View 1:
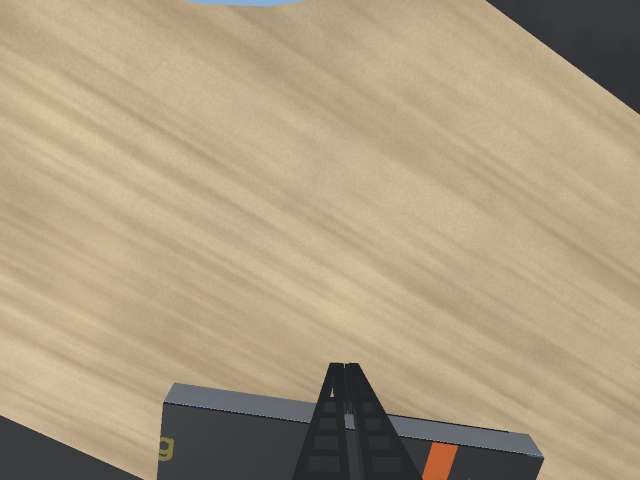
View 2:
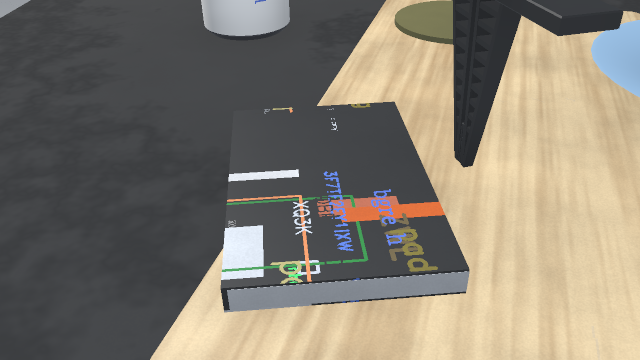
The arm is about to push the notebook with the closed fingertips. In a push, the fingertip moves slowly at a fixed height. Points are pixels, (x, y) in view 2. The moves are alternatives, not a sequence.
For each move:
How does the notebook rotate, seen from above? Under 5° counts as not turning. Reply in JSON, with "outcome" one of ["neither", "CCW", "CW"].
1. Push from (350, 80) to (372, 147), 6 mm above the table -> {"outcome": "CW"}
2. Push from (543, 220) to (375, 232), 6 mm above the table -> {"outcome": "CW"}
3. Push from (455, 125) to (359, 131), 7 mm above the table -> {"outcome": "CCW"}
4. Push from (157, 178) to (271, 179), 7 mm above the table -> {"outcome": "neither"}
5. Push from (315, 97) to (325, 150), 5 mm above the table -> {"outcome": "neither"}
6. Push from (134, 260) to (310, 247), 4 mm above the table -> {"outcome": "CCW"}
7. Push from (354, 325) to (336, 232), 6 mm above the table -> {"outcome": "neither"}
